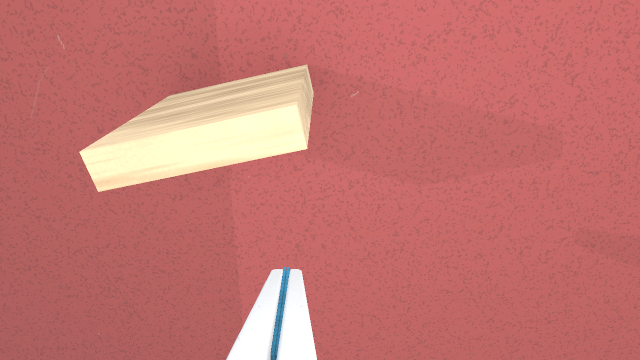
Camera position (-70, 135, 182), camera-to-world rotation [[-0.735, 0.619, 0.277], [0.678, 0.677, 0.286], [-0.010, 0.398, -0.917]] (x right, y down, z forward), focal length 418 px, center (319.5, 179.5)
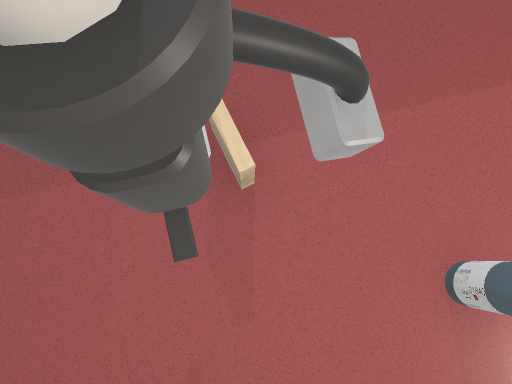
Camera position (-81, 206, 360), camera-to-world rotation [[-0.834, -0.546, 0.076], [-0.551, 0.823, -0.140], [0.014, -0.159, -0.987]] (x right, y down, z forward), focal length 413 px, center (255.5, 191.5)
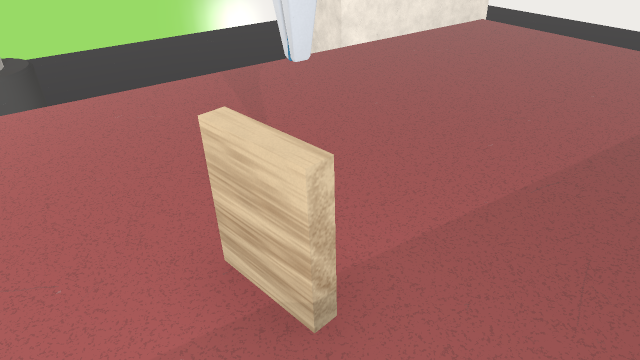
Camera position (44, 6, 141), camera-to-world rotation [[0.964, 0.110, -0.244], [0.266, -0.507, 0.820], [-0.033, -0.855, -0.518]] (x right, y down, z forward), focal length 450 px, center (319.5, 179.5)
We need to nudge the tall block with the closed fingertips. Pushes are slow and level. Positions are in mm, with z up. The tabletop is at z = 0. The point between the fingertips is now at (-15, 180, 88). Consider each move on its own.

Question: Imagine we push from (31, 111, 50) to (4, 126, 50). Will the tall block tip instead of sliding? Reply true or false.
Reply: false

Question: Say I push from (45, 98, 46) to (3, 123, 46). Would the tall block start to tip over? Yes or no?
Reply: No

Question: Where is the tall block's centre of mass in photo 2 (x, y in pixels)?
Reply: (231, 144)
